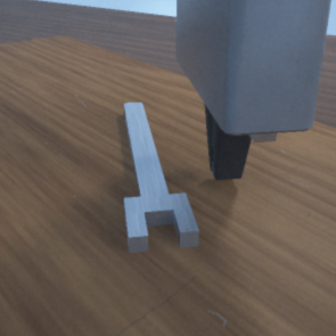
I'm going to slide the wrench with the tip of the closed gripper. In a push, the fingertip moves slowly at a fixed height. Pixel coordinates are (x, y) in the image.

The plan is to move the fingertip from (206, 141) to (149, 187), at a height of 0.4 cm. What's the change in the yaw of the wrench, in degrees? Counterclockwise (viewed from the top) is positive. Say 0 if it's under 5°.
-9
